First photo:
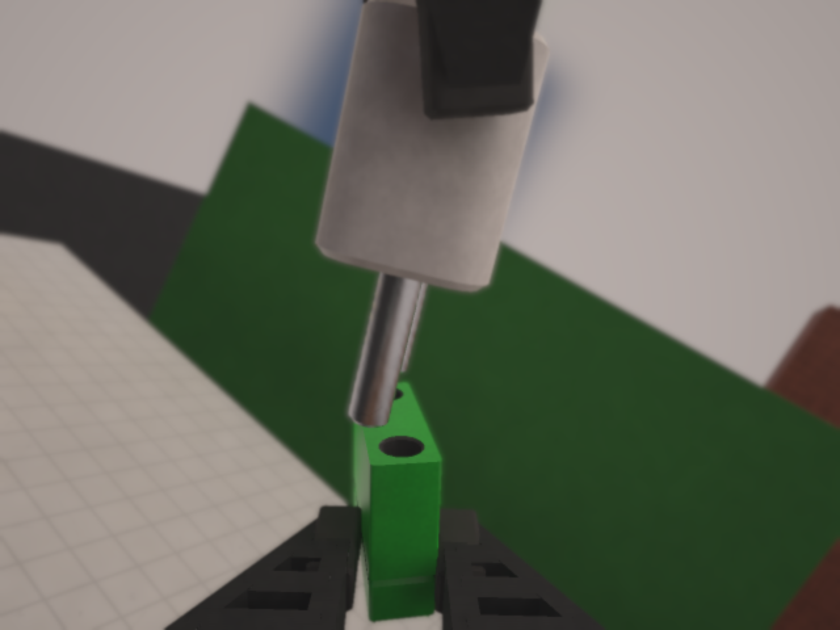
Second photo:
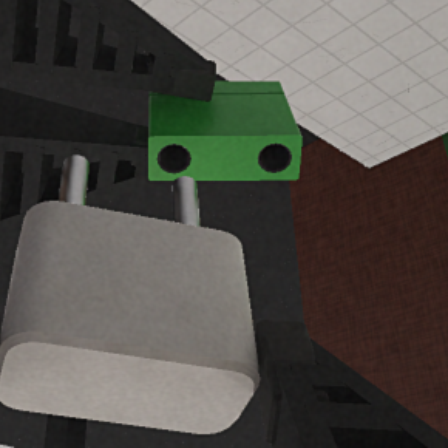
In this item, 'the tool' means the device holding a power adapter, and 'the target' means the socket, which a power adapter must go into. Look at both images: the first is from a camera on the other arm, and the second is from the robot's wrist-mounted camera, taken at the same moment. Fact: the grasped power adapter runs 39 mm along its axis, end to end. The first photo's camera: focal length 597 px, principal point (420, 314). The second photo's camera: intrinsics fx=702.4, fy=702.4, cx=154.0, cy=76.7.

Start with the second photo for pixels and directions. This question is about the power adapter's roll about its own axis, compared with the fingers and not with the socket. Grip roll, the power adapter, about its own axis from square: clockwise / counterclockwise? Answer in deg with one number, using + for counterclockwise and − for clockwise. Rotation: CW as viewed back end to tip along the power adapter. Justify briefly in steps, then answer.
Across its tip, its midline runs from (64, 160) to (195, 185)
Square in the fingers, that would run from (63, 170) to (198, 175)
So it's rolled about 12° clockwise
=> -12
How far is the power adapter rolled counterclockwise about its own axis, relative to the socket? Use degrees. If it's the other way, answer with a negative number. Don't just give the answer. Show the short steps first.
Across its tip, its midline runs from (64, 160) to (195, 185)
Matched to the socket, that would run from (63, 173) to (198, 172)
So it's rolled about 16° clockwise
=> -16
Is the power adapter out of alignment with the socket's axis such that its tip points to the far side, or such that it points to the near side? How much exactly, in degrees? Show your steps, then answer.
Tip at (131, 173)
30 mm back along its center line: (126, 325)
If it were straight, that would be at (124, 293)
The difference has a component of 35.6 px to the far side
At about 5.81 px/mm, that's 35.6 / 5.81 = 6.1 mm
Its back end leans asin(6.1 / 30) = 12° that way, so its tip points to the near side
=> 12° to the near side
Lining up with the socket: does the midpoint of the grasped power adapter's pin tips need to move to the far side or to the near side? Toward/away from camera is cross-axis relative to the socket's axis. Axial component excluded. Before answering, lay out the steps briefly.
The second photo: tip at (131, 173), socket at (224, 158)
The first photo: tip at (380, 391), socket at (392, 417)
Let g be the gap along the axis, d the offset away from the second photo's camera, and s the offset to the right in the second photo
s ≈ -16.9 mm
In the second photo it looks -0.1 mm out along the axis: 0.52 g + 0.85 d + 0.1 s = -0.1
In the first photo it looks 3.0 mm out along the axis: 0.91 g + 0.09 d + 0.41 s = 3.0
Solving: g = 11.4 mm, d = -5.1 mm
=> Far side
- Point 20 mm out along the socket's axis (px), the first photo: (394, 291)
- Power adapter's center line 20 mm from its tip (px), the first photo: (418, 230)
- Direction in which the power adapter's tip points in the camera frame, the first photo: [-0.23, 0.95, 0.21]
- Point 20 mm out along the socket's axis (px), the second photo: (235, 221)
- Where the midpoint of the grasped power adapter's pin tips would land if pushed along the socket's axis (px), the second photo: (132, 140)
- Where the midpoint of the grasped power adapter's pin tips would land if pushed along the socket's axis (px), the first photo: (379, 476)
